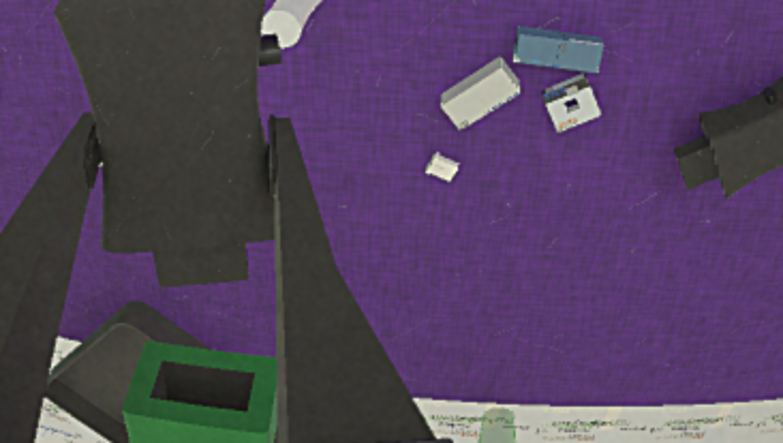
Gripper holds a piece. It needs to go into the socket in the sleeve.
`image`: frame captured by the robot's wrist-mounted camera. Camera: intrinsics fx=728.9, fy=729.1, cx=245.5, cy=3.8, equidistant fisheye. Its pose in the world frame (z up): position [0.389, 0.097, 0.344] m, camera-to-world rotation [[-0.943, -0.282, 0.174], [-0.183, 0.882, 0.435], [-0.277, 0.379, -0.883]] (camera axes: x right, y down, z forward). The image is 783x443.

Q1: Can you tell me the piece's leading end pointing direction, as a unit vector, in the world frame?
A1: [-0.31, 0.95, 0.08]
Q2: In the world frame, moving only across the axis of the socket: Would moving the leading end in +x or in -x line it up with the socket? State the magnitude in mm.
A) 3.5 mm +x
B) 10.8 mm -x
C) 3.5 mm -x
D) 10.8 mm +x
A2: C
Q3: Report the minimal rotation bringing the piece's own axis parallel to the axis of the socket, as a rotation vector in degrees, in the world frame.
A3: [-6, -1, -7]
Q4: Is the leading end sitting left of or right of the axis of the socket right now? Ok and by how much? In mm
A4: 2.5 mm right
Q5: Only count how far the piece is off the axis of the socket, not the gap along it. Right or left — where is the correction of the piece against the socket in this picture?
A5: Left
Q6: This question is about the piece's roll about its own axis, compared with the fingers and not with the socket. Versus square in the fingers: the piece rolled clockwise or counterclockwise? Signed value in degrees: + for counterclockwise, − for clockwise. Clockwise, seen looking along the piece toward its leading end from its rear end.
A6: 3
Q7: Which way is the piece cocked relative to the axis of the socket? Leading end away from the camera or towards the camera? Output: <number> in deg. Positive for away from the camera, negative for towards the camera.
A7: -8
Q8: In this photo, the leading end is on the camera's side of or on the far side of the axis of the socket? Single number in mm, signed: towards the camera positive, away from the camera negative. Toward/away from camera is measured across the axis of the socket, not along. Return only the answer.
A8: -15.8
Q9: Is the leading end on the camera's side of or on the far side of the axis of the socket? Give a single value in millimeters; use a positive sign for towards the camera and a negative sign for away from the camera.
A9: -15.8
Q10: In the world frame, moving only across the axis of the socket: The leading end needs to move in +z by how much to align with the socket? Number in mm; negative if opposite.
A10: 15.6
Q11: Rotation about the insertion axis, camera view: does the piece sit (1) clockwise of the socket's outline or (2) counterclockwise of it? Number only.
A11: 2
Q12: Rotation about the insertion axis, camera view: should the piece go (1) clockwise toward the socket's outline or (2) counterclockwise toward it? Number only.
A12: 1
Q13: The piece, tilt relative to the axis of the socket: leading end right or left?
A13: Right
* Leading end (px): (204, 272)
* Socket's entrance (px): (203, 385)
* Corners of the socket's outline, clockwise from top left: (161, 360), (255, 372), (247, 412), (149, 397)
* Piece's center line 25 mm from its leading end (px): (191, 192)
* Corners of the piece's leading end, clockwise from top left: (163, 265), (245, 257), (247, 280), (161, 287)
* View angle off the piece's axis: 53 degrees
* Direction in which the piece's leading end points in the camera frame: [0.10, 0.95, 0.28]
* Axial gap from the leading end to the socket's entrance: 28.6 mm
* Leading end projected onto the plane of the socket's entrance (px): (208, 341)
